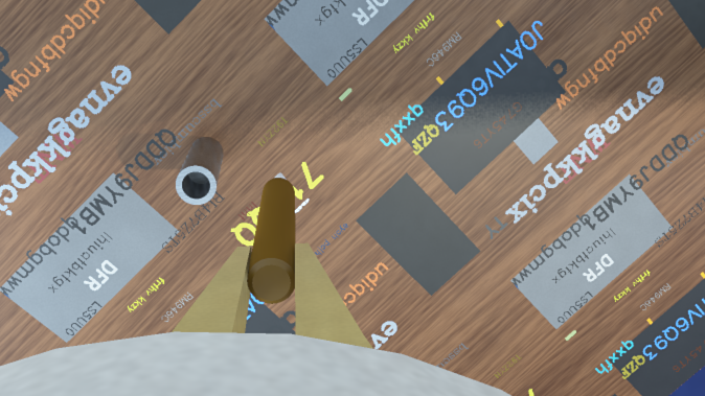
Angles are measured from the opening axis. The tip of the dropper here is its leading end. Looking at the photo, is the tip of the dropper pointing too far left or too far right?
It's pointing too far right.
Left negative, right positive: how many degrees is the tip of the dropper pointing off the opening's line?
3°
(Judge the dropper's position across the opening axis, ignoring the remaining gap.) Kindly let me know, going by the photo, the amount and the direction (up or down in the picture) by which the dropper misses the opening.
Up, 10.6 mm
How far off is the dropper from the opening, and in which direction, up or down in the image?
10.6 mm up
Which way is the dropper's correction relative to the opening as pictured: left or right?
Left
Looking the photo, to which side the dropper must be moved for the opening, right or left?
Left
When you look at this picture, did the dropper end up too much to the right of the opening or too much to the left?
right
